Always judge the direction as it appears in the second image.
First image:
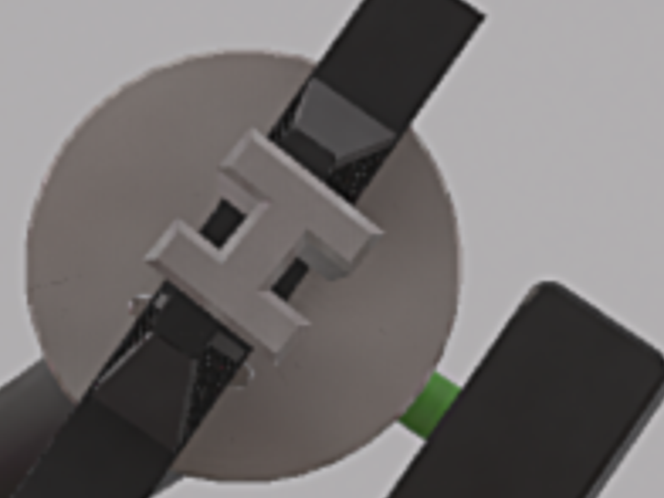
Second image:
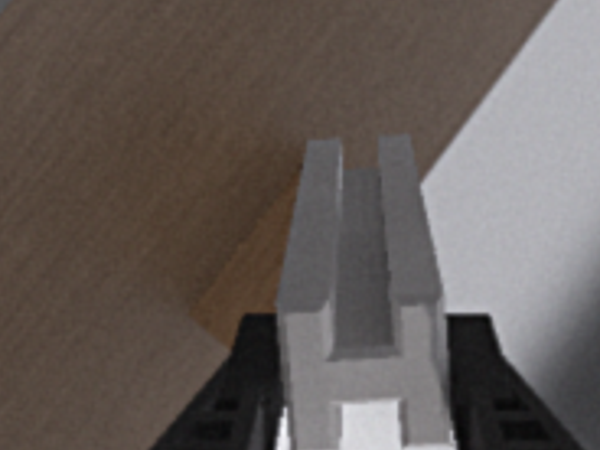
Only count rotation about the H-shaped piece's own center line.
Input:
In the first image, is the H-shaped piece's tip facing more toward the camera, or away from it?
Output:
toward
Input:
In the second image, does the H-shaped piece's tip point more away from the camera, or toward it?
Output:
away
